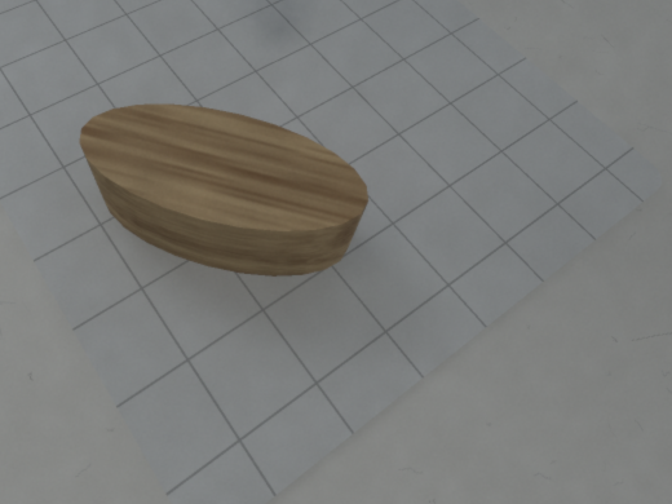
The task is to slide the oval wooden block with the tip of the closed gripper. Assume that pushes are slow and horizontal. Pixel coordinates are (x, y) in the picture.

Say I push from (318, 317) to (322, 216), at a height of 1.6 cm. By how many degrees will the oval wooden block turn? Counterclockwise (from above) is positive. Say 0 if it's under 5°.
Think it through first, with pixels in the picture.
In the picture, it goes mostly up.
The center of mass is at (223, 192).
The push's line passes right of the center of mass.
Pushing up, right of the center of mass, turns it counterclockwise.
Answer: 36
